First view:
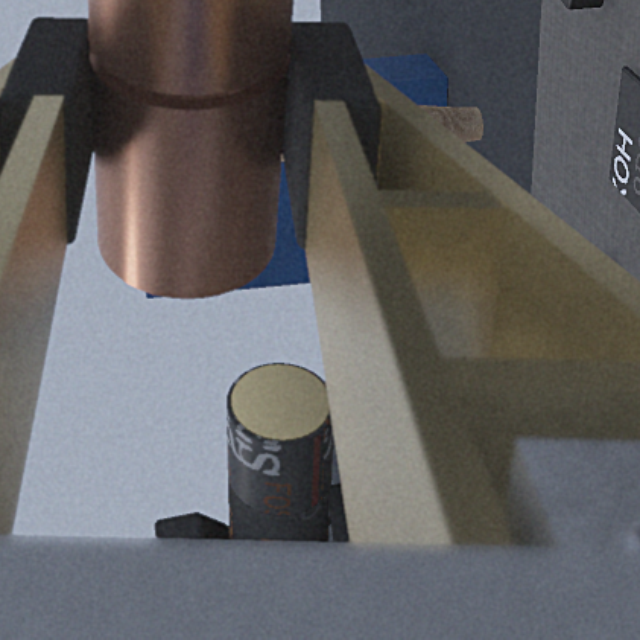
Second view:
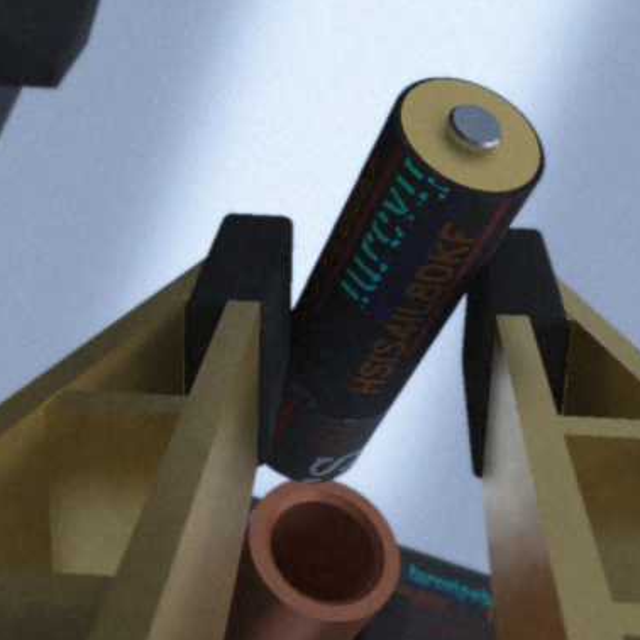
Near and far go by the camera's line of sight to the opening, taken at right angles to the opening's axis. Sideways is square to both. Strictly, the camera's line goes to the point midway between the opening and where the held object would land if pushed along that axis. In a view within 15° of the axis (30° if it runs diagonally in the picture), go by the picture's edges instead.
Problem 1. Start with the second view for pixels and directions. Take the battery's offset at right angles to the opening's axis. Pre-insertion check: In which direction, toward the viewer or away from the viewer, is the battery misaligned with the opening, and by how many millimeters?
Toward the viewer, 7.4 mm
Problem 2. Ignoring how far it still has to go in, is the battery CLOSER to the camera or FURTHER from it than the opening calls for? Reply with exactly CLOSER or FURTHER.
CLOSER
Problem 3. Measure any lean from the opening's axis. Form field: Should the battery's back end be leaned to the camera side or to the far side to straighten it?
The back end should be leaned 3° to the far side.
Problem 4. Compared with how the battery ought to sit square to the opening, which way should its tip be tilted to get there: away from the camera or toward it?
Toward it
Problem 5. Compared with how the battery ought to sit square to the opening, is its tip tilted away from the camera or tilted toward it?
Away from the camera
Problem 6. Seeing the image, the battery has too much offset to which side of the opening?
The left
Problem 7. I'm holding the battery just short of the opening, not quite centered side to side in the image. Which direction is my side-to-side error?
Leftward.
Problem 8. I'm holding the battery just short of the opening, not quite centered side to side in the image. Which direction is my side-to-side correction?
Rightward.
